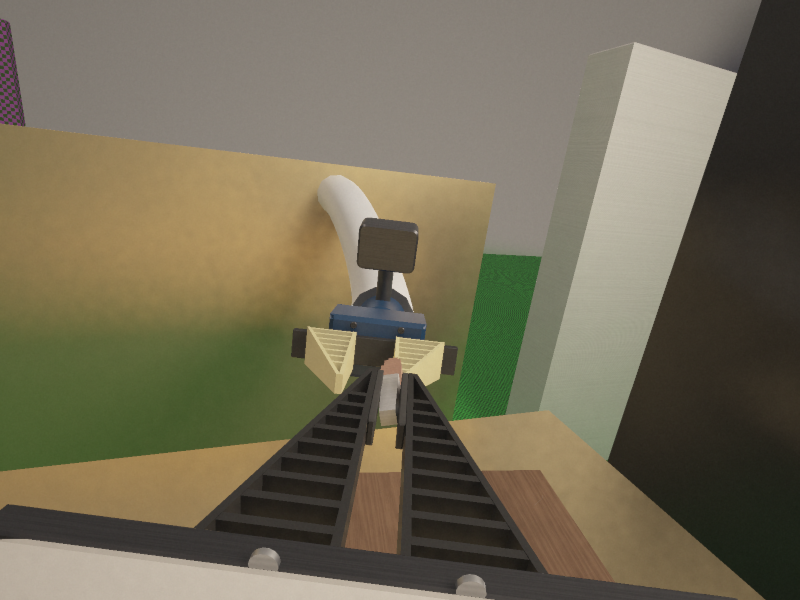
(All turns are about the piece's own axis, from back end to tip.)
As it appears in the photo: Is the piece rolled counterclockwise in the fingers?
yes

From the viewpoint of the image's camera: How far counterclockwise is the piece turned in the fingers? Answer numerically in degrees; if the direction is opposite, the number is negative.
15

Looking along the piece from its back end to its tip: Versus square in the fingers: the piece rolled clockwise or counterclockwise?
counterclockwise
